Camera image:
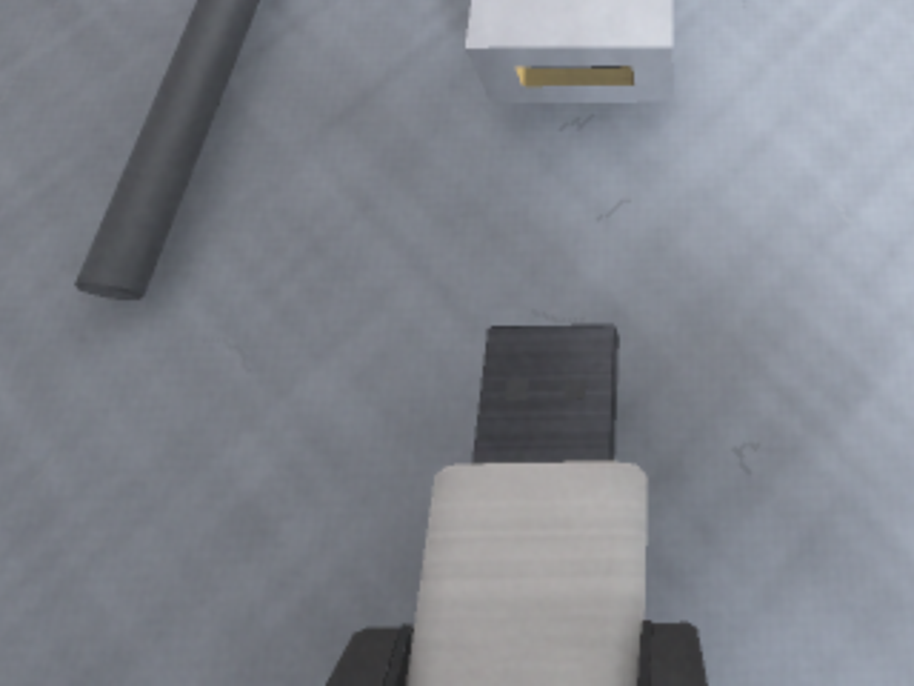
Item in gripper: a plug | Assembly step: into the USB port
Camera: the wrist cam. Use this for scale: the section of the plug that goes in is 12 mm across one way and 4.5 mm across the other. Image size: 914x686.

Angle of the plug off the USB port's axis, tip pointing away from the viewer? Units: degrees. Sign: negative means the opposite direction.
3
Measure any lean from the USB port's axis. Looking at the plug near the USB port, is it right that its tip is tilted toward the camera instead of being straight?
No
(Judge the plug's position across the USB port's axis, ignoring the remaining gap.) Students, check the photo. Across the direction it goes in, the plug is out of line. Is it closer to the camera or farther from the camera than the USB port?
Farther
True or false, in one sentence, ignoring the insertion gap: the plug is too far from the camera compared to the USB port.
True, it is too far from the camera.
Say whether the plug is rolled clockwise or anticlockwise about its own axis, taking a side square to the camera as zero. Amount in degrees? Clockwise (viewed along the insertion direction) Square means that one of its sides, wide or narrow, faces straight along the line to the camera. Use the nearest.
10° anticlockwise
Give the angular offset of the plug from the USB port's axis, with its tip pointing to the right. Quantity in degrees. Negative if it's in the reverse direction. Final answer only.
0
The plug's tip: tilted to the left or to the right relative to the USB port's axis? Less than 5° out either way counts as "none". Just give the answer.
none
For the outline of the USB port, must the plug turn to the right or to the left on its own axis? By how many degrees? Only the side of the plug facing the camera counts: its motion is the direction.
1° right
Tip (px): [555, 331]
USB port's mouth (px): [576, 76]
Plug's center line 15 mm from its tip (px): [541, 508]
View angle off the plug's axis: 76°
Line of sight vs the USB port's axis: 64°
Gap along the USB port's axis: 0.026 m
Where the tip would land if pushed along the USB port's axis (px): [572, 85]
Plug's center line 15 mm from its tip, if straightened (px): [542, 509]
